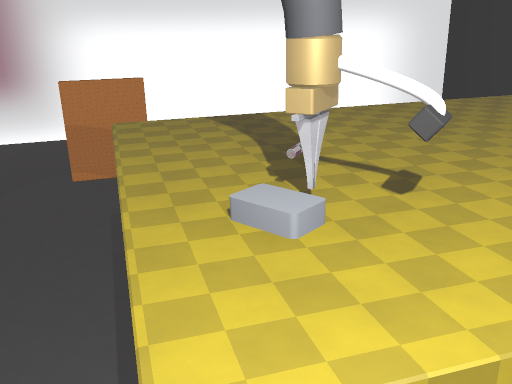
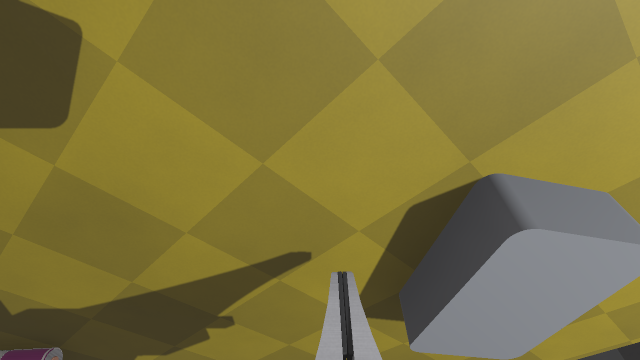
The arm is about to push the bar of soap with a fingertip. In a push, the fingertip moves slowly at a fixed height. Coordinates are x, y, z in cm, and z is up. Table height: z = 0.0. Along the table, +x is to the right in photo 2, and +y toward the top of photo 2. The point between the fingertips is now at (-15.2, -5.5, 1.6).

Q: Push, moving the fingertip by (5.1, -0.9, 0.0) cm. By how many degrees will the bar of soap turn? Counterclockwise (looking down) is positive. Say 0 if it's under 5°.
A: 0

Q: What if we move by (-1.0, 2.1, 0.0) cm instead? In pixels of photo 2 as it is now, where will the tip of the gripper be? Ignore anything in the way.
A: (313, 240)
